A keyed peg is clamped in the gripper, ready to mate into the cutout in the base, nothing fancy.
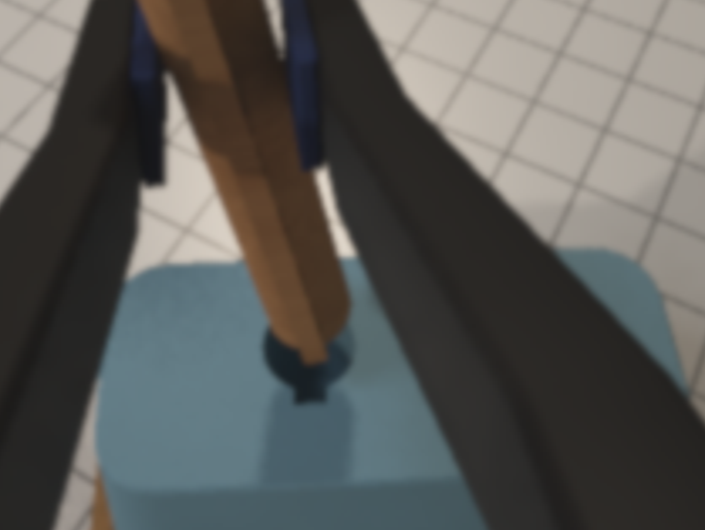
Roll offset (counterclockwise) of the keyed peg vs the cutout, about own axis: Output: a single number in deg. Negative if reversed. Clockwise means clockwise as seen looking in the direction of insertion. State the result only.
4.8
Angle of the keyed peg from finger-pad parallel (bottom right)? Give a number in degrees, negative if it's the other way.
8.6
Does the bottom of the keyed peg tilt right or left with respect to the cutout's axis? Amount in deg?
8.0° right
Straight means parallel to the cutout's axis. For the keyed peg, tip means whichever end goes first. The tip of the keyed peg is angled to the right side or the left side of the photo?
It is angled to the right side.
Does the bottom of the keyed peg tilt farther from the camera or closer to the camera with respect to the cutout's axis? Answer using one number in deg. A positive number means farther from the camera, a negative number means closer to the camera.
7.0
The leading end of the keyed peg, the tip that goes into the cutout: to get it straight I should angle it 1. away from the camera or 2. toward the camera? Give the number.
2
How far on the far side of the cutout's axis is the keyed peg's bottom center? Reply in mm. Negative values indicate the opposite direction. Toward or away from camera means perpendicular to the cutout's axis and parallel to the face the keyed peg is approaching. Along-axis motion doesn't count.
-1.0
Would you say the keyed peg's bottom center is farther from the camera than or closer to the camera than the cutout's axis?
Closer
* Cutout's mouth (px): x=308, y=345
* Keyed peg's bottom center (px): x=309, y=307
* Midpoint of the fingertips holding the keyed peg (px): x=222, y=31
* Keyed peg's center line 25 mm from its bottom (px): x=279, y=218
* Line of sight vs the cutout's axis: 30.1°
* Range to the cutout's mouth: 19.3 cm
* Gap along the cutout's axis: 11.5 mm
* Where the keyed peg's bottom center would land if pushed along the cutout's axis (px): x=310, y=351
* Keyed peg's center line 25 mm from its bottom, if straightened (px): x=306, y=195
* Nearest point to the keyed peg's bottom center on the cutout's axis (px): x=307, y=300
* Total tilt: 10.6°
